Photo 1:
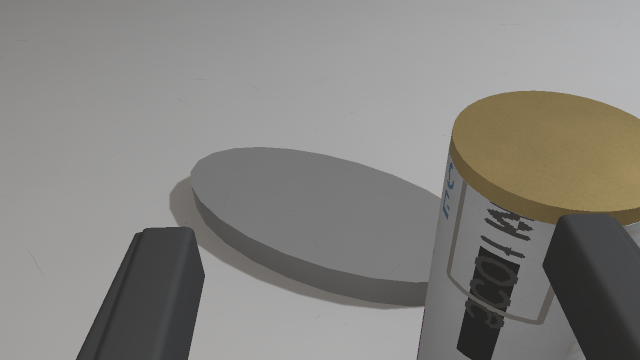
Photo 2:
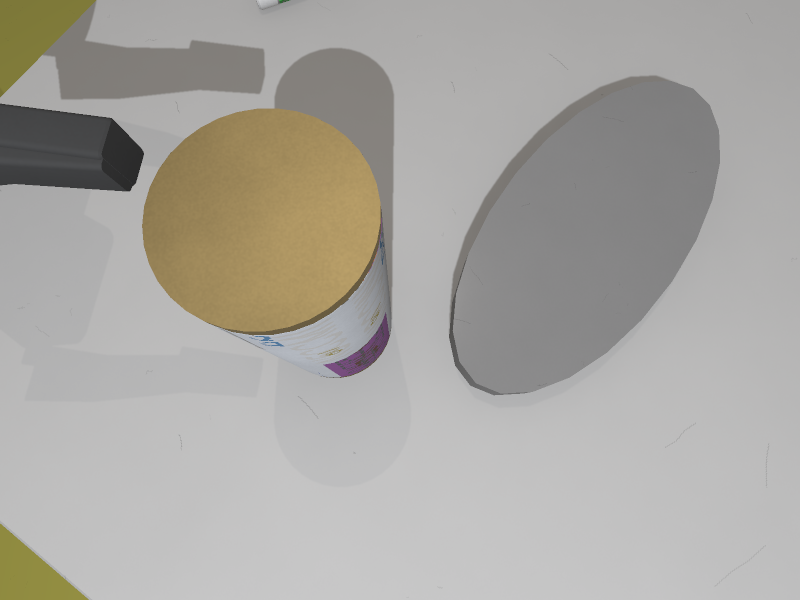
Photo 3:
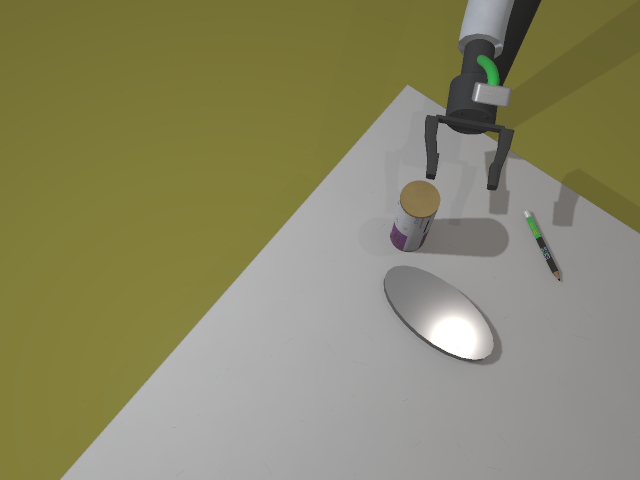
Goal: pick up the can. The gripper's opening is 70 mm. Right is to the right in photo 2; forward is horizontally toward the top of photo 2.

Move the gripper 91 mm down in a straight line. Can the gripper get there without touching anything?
Yes
